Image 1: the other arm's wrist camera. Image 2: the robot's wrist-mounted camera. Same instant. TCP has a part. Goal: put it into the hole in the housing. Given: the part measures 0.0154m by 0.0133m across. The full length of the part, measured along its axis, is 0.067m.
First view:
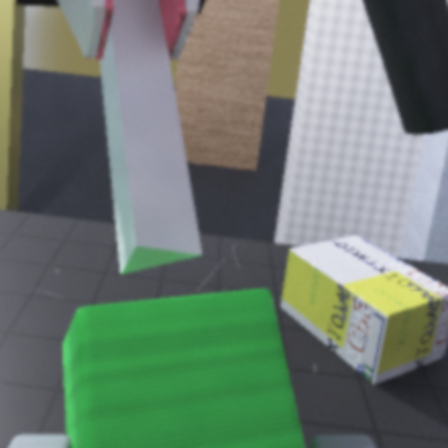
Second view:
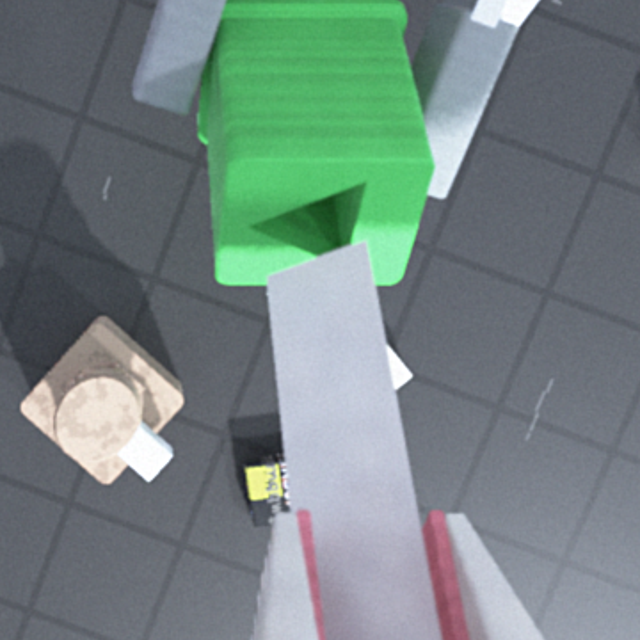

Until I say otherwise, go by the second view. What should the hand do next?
It's lined up and straight, so guide it straight in.
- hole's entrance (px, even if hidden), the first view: (160, 317)
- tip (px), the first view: (153, 258)
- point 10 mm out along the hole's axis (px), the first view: (153, 258)
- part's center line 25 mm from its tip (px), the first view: (137, 132)
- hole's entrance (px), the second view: (319, 227)
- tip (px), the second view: (326, 275)
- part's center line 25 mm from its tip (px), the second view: (348, 417)
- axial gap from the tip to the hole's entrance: 10 mm
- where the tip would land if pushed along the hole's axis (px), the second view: (319, 227)
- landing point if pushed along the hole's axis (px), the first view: (160, 317)

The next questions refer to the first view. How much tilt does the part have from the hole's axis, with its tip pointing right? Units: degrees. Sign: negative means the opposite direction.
0
